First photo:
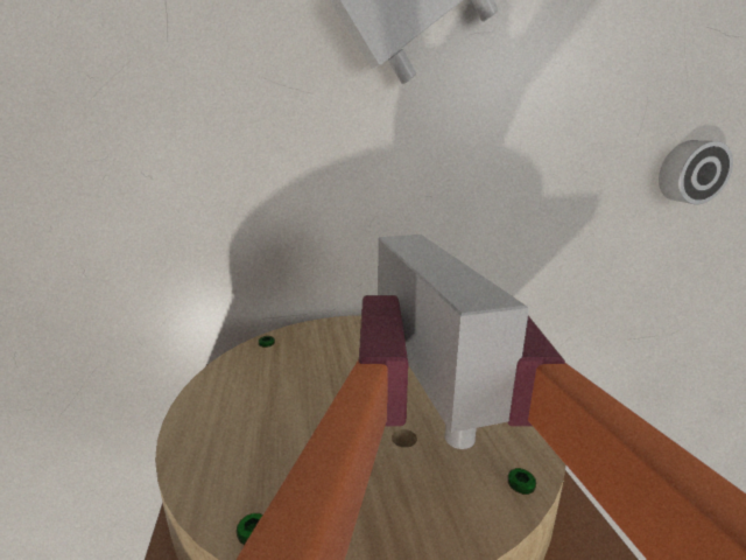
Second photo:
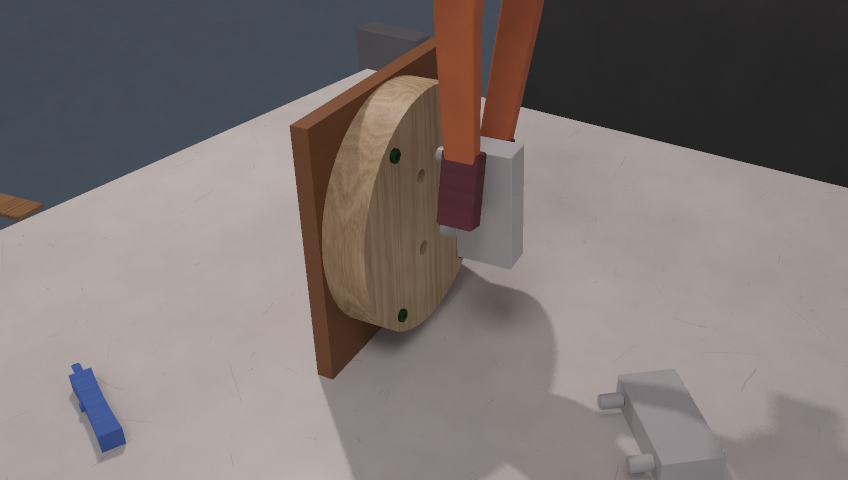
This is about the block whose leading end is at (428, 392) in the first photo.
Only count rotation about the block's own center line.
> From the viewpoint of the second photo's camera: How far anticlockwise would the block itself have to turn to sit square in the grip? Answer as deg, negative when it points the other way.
-14.8
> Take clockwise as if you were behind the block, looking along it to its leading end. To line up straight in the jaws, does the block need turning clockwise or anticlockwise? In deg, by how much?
14.8° clockwise
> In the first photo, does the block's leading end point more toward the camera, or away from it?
Away
